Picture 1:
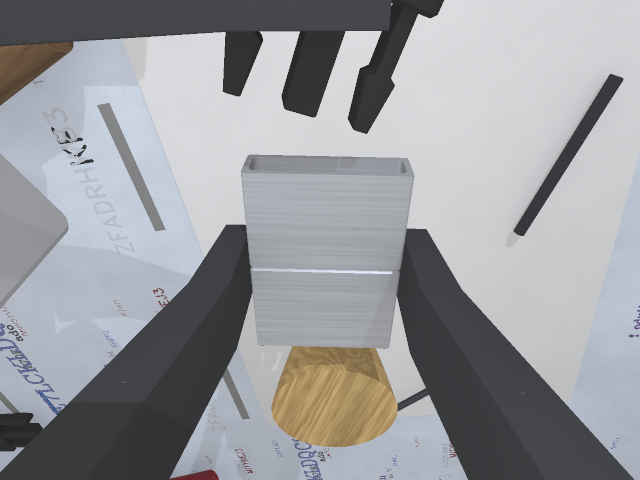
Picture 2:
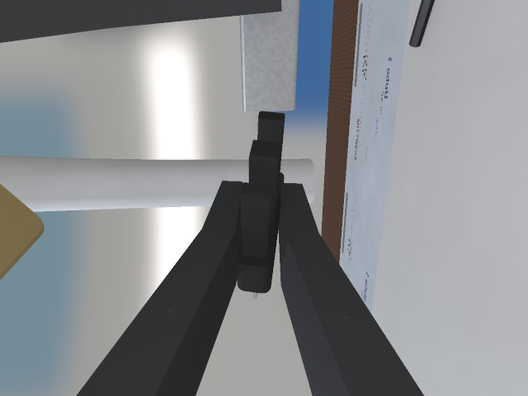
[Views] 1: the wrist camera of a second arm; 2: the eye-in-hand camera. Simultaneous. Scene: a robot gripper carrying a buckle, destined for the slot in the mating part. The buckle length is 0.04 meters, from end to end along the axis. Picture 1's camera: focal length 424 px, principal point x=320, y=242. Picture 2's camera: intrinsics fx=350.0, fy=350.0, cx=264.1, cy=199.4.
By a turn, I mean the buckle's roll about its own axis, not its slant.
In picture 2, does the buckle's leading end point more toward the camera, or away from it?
Toward
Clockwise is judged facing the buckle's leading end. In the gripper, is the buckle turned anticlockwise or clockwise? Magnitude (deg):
Clockwise, 6.0 deg
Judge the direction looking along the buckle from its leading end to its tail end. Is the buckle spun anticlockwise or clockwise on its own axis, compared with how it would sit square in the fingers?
Clockwise
